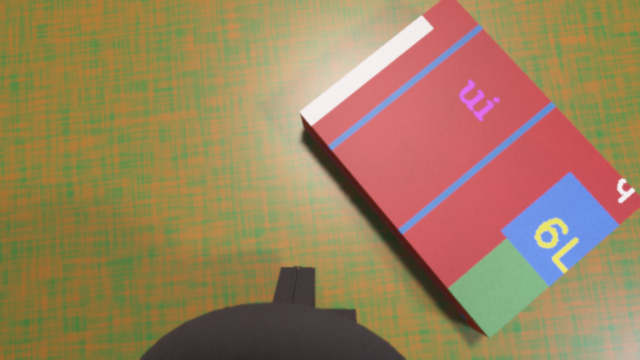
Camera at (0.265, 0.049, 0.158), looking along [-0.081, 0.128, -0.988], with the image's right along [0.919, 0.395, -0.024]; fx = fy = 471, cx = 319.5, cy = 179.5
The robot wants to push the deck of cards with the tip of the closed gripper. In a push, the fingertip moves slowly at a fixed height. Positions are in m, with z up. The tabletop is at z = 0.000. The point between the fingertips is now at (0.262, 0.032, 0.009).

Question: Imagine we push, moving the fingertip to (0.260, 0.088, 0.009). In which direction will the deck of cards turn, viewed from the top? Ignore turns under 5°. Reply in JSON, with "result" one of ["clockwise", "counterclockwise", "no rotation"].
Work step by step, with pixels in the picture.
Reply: The push goes from (298, 297) to (364, 134).
In the picture, it goes mostly up.
The center of mass is at (460, 161).
The push's line passes left of the center of mass.
Pushing up, left of the center of mass, turns it clockwise.
Answer: {"result": "clockwise"}
